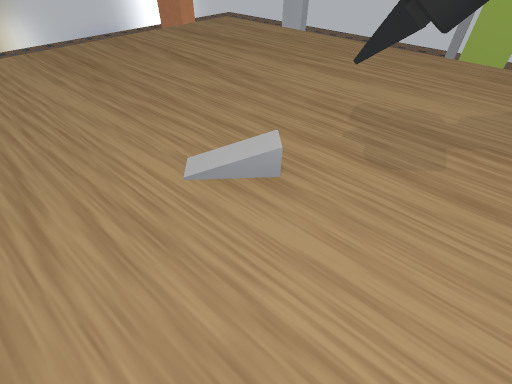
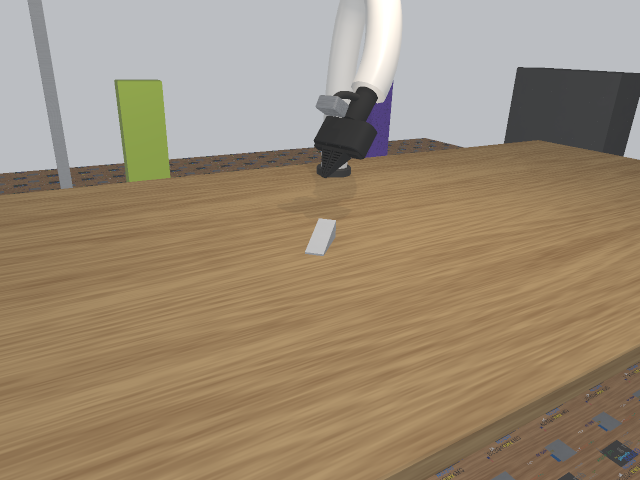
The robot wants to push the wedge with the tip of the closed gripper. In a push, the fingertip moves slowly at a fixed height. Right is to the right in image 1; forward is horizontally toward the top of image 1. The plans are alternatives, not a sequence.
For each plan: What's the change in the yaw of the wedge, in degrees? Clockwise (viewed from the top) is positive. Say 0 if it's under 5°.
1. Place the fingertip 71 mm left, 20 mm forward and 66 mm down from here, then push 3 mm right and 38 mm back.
22
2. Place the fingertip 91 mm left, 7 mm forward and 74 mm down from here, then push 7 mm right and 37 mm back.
39
